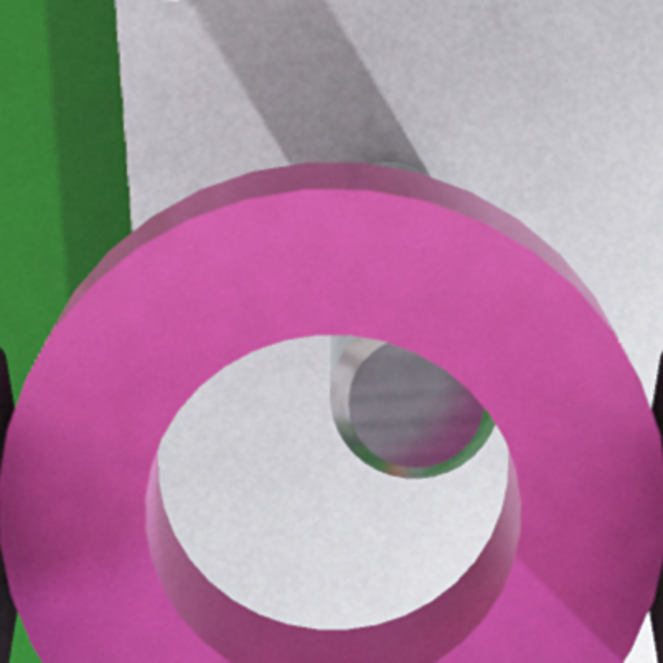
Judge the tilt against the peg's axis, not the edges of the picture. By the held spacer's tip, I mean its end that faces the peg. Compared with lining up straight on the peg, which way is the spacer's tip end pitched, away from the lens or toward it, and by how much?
Toward the lens, 2°

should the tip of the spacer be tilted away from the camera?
yes

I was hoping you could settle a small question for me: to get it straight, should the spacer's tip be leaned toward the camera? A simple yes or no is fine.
No

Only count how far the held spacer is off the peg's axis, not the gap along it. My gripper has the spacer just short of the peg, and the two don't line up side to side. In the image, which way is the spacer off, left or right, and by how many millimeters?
Left, 5.4 mm
